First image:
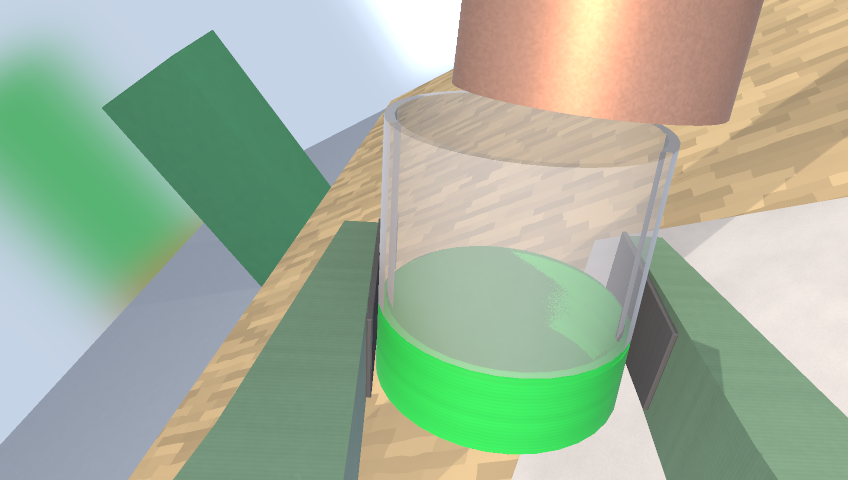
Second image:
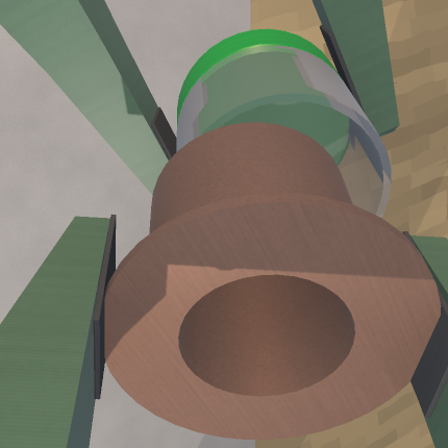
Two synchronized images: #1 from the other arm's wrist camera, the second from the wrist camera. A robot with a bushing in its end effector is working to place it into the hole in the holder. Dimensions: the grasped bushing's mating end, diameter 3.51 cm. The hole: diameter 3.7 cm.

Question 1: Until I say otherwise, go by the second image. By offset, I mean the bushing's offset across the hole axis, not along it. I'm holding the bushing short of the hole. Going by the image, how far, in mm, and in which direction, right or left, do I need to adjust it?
6.8 mm, right
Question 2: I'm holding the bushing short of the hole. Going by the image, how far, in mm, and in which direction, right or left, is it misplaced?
6.8 mm, left
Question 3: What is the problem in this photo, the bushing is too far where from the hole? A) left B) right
A
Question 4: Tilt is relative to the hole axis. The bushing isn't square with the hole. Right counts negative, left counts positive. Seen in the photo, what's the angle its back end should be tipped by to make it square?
-2°
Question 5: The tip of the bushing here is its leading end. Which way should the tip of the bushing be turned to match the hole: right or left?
Left
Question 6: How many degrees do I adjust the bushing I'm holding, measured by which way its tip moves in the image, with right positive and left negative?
-2°
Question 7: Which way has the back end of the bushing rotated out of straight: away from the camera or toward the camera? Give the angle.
Away from the camera, 4°
